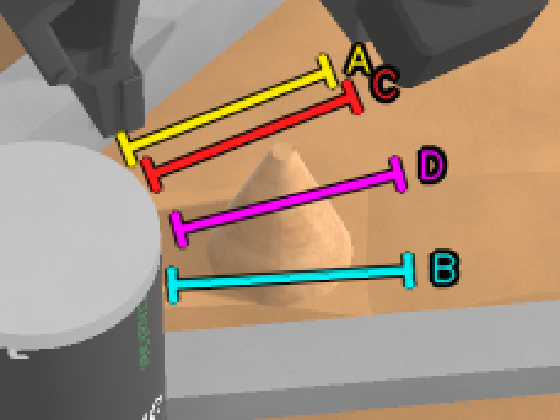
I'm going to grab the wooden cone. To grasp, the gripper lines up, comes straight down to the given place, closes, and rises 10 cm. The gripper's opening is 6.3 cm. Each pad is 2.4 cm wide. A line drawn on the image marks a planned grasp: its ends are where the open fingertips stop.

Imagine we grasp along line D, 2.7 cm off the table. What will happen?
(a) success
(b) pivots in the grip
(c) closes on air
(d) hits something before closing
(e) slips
a
